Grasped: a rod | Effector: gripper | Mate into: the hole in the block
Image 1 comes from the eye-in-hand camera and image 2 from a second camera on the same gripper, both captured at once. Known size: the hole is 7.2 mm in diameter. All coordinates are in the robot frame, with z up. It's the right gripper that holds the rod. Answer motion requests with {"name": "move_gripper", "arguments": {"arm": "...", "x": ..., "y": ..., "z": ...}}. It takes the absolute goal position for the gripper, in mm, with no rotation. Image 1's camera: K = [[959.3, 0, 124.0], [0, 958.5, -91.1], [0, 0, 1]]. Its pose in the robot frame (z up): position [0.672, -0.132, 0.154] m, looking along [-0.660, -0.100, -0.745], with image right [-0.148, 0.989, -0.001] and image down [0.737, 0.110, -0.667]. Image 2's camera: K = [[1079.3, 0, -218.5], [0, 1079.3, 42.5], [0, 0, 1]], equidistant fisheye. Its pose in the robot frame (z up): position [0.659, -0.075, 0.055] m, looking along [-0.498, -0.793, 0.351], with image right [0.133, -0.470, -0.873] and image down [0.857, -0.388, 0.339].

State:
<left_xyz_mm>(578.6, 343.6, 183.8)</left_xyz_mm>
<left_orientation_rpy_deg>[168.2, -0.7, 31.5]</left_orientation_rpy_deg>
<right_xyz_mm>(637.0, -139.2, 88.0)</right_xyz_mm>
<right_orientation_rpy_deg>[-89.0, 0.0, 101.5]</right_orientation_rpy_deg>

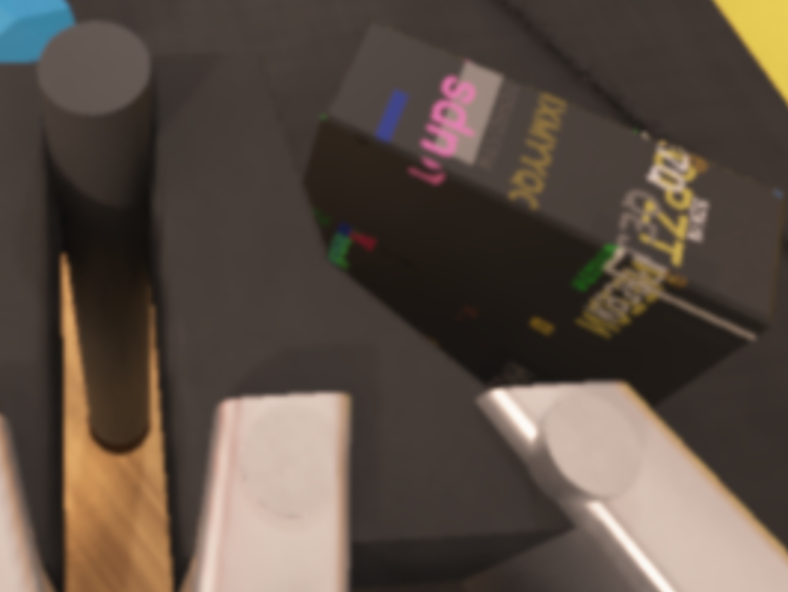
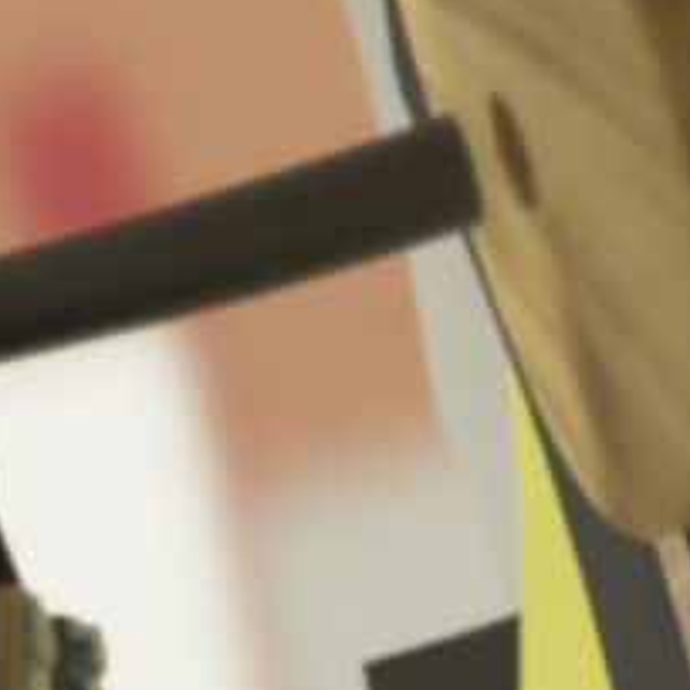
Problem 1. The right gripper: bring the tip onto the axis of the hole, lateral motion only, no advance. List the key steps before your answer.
Now at (637.0, -139.2, 88.0)
Move by (0.1, 0.0, 0.0)
x: 637.0 + 0.1 = 637.1
y: -139.2 + 0.0 = -139.2
z: 88.0 + 0.0 = 88.0
=> {"name": "move_gripper", "arguments": {"arm": "right", "x": 637.1, "y": -139.2, "z": 88.0}}

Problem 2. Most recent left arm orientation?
[168.2, -0.7, 31.5]
